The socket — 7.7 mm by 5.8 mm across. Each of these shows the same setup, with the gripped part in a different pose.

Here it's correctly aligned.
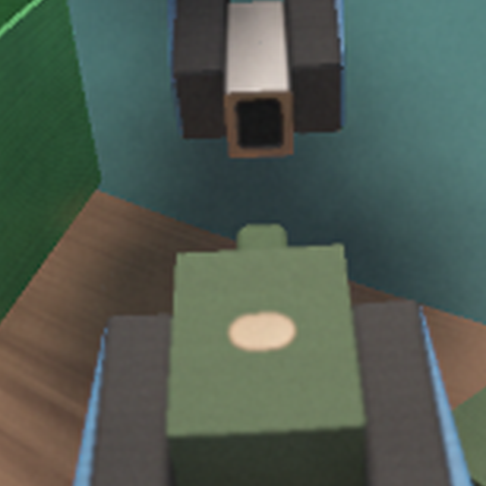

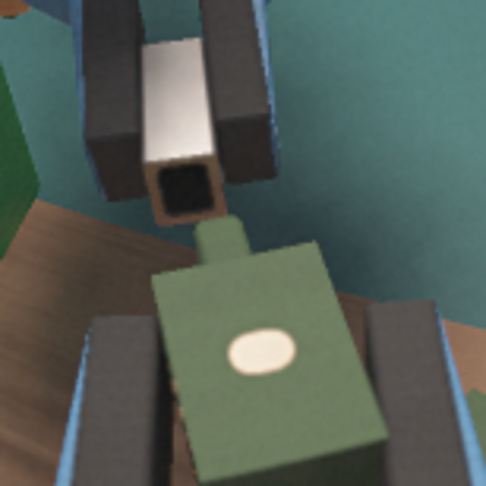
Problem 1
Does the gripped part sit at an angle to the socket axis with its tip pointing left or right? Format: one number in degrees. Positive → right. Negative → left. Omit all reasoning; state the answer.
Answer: -7.3

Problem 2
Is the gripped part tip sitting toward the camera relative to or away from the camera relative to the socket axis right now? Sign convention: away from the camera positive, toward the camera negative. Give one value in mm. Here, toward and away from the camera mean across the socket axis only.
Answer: -1

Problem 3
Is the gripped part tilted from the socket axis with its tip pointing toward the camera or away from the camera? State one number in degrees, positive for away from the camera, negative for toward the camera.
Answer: -5.3

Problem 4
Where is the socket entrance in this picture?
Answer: (185, 190)

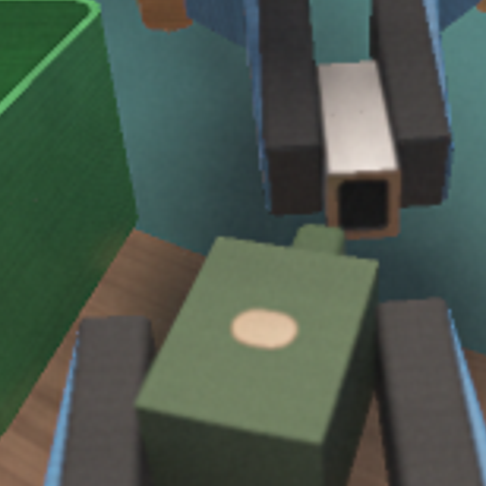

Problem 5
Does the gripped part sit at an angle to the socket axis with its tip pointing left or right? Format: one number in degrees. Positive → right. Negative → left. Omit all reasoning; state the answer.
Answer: 17.9

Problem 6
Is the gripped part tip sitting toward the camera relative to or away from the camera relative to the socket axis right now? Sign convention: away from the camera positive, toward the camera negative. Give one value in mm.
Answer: -1

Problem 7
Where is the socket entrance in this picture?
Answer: (363, 205)

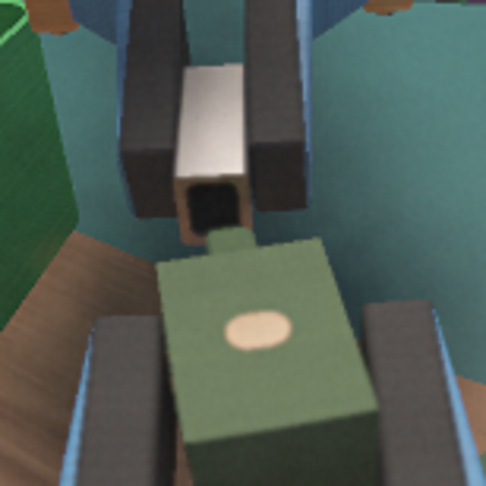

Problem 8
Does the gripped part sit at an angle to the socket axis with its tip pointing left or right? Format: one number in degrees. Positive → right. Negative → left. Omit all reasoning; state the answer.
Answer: -8.8

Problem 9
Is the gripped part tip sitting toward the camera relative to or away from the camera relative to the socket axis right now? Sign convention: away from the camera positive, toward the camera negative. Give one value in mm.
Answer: 0

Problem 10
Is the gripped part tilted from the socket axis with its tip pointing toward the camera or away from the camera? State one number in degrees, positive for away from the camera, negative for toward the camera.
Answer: 1.3

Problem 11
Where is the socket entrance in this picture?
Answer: (213, 209)

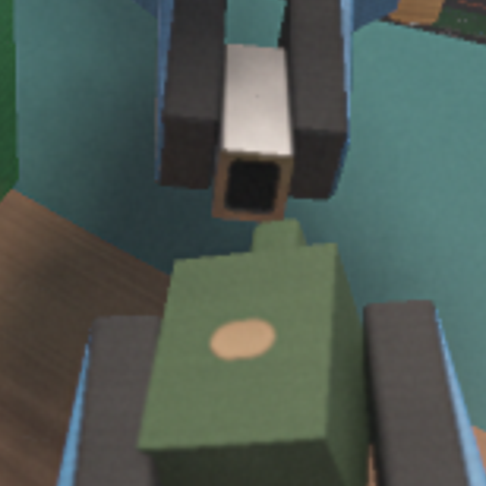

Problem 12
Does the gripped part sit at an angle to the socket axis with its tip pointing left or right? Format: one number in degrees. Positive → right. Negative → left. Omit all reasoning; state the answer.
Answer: 6.5

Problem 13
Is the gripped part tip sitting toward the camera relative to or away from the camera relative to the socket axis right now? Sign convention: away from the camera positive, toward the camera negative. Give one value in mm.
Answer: 0

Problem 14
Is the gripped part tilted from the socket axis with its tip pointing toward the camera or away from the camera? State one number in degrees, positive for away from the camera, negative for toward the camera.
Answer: -3.3

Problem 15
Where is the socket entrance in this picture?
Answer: (252, 187)

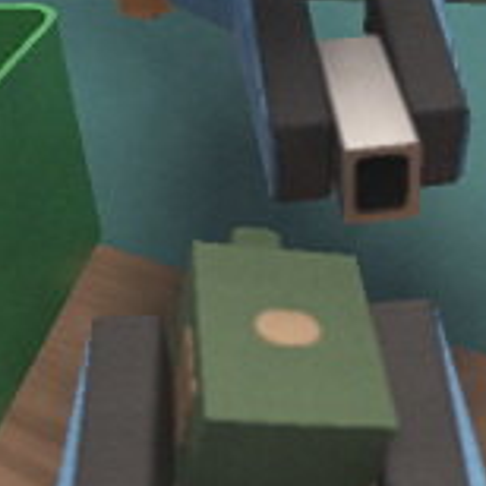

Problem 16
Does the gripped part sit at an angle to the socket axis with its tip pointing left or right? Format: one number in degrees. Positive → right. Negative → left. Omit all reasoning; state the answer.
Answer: 0.1

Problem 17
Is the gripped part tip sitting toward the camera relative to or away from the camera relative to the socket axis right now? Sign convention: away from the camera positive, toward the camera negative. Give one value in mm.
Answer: 5

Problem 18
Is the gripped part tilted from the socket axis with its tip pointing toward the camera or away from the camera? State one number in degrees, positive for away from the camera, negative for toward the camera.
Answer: 0.3

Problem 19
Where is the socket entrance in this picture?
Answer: (381, 184)

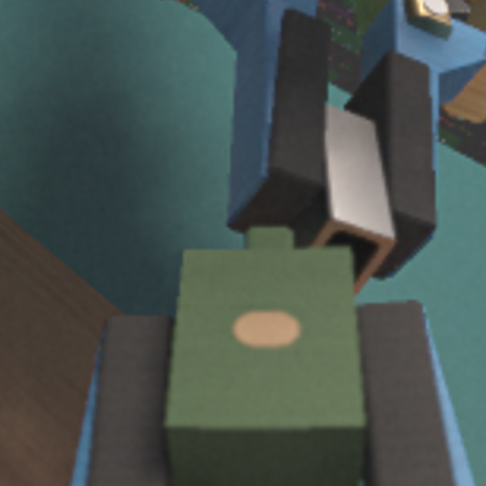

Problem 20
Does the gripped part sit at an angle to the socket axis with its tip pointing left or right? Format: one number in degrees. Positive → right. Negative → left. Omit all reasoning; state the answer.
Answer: 1.9

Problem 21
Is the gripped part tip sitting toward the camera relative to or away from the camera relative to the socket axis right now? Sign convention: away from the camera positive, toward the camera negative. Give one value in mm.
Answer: -5

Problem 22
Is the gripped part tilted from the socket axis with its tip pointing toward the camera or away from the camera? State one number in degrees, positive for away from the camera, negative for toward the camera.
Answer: 1.1

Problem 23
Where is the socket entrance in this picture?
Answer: (343, 259)

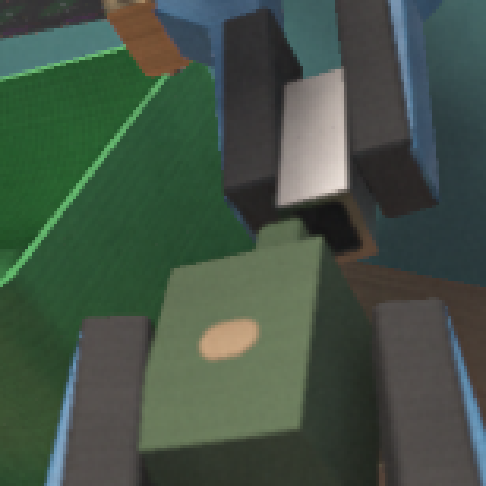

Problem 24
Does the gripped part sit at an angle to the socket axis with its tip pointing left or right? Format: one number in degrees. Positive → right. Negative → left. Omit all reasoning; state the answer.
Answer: 4.3

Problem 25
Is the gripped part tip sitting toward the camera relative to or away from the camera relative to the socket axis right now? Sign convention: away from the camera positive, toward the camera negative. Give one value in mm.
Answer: 1

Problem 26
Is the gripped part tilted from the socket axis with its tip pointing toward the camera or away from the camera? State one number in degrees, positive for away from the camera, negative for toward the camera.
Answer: -1.6

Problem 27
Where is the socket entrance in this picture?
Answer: (327, 231)
